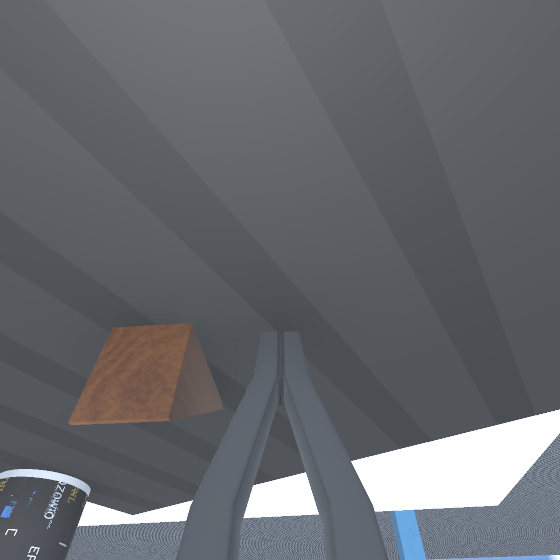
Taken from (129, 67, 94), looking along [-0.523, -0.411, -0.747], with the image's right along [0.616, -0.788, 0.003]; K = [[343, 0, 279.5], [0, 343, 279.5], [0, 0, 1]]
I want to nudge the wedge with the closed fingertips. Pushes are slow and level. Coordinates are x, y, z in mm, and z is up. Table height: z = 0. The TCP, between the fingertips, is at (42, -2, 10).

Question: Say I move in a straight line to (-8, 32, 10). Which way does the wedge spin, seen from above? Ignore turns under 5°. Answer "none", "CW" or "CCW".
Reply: CCW

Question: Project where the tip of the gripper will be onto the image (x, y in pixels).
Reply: (146, 374)
